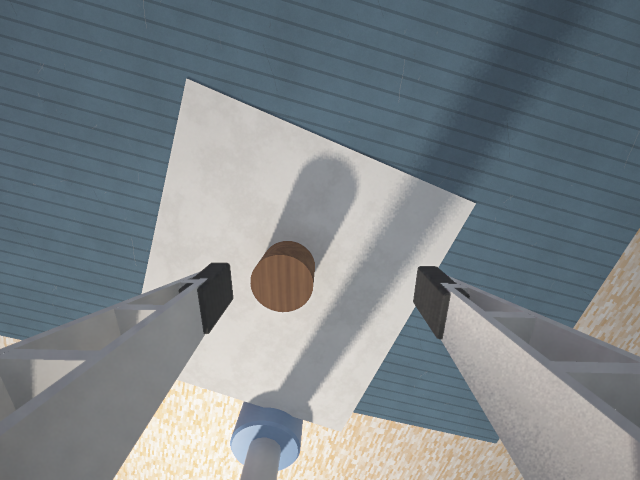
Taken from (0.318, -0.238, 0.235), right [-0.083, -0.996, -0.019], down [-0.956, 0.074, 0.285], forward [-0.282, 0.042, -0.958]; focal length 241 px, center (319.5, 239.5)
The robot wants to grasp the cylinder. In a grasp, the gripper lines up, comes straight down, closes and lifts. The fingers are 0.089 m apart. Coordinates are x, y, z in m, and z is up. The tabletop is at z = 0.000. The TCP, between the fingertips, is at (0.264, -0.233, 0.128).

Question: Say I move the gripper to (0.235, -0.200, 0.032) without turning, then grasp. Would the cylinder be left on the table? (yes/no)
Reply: no

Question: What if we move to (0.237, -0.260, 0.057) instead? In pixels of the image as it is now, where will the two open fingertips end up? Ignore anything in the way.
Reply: (303, 270) and (415, 272)

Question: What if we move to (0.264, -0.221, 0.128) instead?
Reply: (207, 283) and (388, 286)

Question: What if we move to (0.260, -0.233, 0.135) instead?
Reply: (228, 297) and (420, 301)

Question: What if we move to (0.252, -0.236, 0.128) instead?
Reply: (241, 302) and (418, 306)
